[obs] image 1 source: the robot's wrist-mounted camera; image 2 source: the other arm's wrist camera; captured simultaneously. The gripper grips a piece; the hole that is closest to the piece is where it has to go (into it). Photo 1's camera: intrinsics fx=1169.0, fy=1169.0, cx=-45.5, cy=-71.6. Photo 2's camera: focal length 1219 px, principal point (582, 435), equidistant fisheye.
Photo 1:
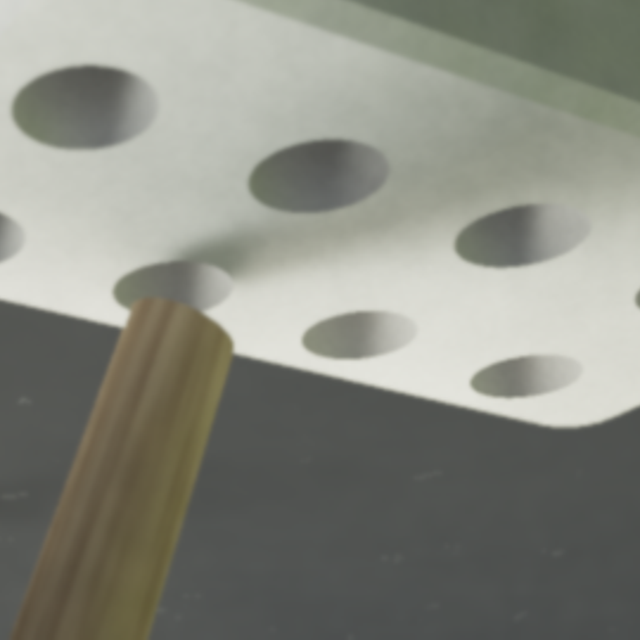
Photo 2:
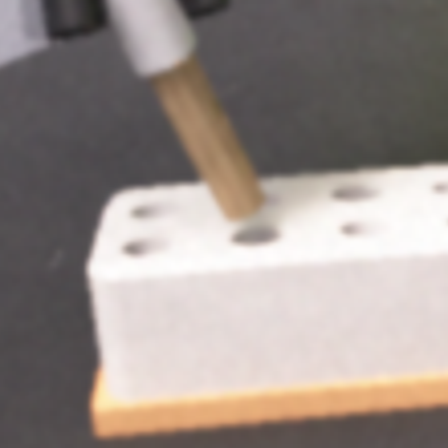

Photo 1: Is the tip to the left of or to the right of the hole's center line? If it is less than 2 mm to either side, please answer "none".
none
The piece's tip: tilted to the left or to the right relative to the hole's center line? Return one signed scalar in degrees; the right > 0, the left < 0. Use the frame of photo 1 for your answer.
24
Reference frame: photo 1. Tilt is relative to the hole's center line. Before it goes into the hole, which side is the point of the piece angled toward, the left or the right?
It's angled toward the right.
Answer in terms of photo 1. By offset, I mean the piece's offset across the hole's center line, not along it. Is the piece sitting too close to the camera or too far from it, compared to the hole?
Too close
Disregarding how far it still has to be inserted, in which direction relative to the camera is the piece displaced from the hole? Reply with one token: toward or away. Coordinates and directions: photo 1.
toward
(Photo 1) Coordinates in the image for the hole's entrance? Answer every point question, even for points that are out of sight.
(172, 290)
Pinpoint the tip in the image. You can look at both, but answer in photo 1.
(181, 328)
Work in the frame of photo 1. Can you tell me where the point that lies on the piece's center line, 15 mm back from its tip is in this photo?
(131, 478)
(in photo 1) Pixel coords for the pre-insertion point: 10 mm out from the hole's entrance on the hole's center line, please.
(184, 387)
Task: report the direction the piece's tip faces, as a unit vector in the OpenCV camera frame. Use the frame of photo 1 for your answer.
[0.41, -0.69, 0.60]
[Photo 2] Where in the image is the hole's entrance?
(256, 237)
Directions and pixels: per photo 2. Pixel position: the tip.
(244, 206)
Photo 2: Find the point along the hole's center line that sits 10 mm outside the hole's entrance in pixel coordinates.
(253, 193)
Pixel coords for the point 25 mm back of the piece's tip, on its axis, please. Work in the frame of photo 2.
(196, 115)
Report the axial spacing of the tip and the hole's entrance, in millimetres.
6.0 mm
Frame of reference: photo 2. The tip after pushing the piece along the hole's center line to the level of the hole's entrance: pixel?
(246, 232)
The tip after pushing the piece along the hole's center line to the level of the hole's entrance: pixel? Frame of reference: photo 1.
(174, 270)
